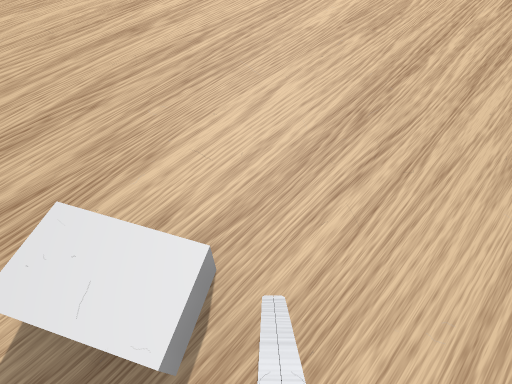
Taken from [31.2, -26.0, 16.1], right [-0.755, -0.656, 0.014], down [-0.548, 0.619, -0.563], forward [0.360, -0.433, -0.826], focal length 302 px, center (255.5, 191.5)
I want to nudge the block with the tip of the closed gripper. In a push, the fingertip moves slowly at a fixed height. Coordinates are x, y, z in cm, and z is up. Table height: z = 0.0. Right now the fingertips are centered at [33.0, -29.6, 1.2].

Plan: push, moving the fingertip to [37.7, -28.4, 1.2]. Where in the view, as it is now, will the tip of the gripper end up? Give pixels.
[187, 256]

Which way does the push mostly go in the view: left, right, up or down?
left

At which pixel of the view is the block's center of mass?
[113, 284]

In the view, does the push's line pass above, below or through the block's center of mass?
Above it

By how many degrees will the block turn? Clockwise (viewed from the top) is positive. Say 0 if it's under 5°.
-13
